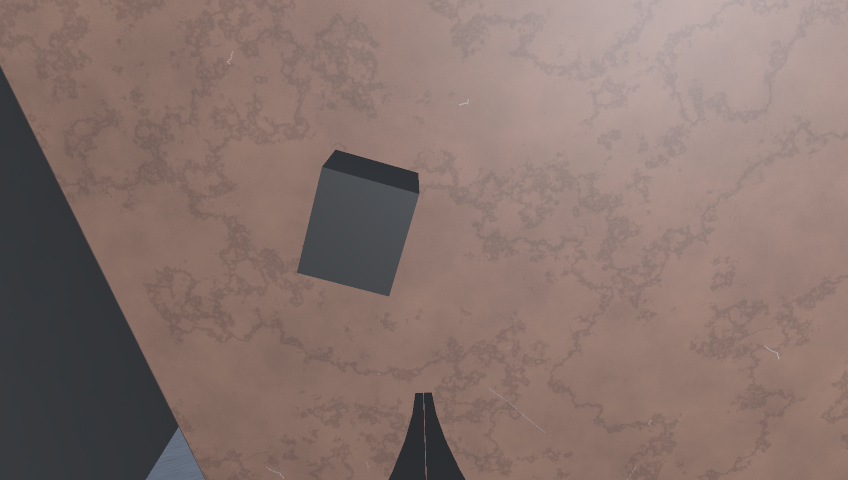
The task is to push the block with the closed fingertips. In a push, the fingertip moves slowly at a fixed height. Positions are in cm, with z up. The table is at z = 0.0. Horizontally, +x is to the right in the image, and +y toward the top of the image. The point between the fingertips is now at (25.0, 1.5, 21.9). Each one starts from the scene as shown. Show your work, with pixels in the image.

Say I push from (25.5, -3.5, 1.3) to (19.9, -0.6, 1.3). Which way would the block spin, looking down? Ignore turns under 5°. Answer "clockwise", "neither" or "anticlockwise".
Center of mass: (361, 219)
Path: (425, 286) to (339, 245)
Looking along the push, its line passes 2.7 cm left of the center of mass.
Pushing on the left turns it clockwise.
Answer: clockwise

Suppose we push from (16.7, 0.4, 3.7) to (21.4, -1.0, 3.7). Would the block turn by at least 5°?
Center of mass: (361, 219)
Path: (277, 242) to (358, 264)
Looking along the push, its line passes 2.5 cm right of the center of mass.
Pushing on the right turns it counterclockwise.
Answer: Yes.

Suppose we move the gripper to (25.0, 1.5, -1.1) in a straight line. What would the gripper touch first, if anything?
Path of the gripper's tip: (424, 414) to (417, 204)
Height above the table: 21.9 cm to -1.1 cm
After 17.6 cm, a finger hits the block at (411, 220).
Answer: The block

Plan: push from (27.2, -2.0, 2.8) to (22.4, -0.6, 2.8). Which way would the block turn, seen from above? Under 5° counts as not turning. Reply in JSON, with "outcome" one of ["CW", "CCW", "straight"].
Center of mass: (361, 219)
Path: (453, 273) to (375, 253)
Looking along the push, its line passes 1.8 cm left of the center of mass.
Pushing on the left turns it clockwise.
Answer: {"outcome": "CW"}

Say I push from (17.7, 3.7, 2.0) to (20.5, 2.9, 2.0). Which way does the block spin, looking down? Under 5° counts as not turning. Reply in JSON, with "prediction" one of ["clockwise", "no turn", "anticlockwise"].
Center of mass: (361, 219)
Path: (296, 181) to (343, 194)
Looking along the push, its line passes 1.0 cm left of the center of mass.
Pushing on the left turns it clockwise.
Answer: {"prediction": "clockwise"}
